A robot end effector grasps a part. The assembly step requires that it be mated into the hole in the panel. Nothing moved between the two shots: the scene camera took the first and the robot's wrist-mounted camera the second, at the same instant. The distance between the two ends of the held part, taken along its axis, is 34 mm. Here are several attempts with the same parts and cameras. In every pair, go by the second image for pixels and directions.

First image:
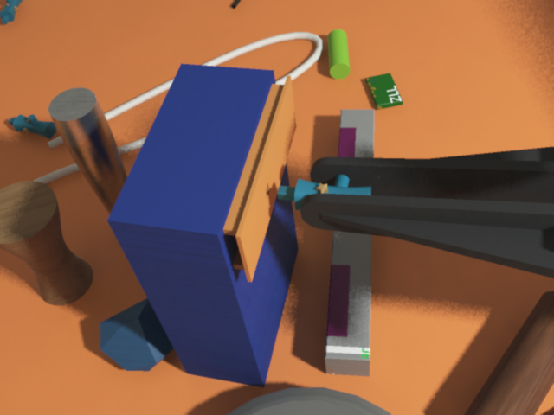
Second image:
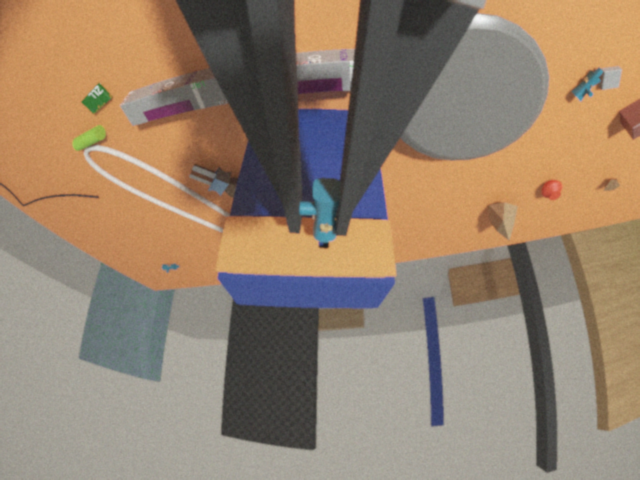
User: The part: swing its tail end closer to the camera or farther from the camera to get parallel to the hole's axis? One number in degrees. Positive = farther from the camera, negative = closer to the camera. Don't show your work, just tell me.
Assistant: 0

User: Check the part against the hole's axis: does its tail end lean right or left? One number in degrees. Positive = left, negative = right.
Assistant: 0

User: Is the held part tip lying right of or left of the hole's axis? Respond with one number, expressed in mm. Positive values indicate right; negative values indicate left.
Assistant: +0.1

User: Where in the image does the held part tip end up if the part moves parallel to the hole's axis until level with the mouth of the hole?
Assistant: (323, 243)

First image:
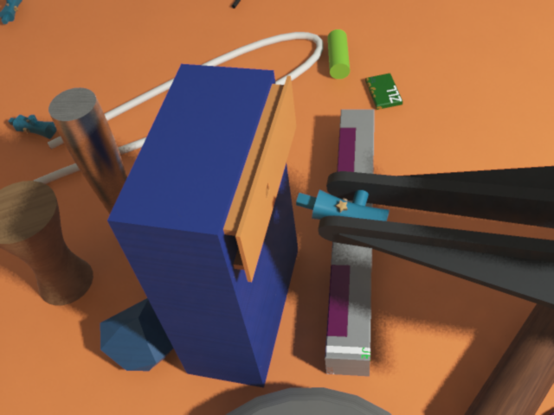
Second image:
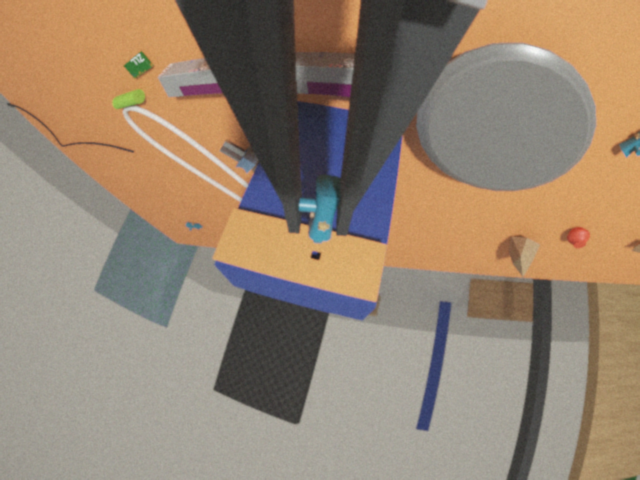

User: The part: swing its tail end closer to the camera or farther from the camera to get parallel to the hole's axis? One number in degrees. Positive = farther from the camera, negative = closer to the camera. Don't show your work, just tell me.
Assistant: -9

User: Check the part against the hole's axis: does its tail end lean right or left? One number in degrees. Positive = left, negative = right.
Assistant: -7

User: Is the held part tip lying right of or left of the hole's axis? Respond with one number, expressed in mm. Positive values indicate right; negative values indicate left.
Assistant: +0.8

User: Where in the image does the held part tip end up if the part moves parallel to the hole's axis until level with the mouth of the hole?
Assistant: (317, 249)

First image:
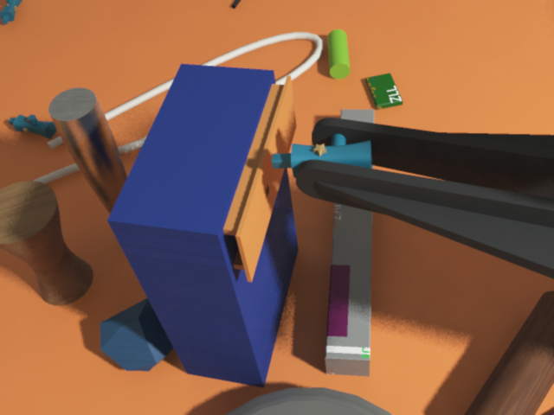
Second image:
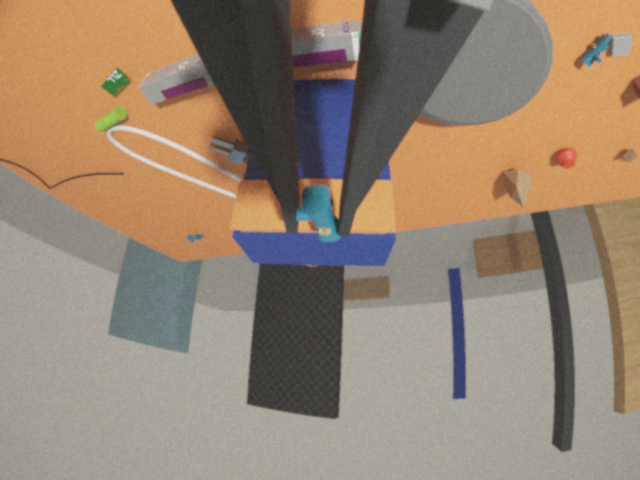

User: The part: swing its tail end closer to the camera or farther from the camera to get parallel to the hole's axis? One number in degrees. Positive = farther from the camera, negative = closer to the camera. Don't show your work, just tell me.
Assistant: +2

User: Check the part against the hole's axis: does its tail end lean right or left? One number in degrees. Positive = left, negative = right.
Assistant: +8

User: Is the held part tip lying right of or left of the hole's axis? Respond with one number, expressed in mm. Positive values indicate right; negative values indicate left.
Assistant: +0.5

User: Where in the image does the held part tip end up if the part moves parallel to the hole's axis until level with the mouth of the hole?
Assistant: (332, 240)
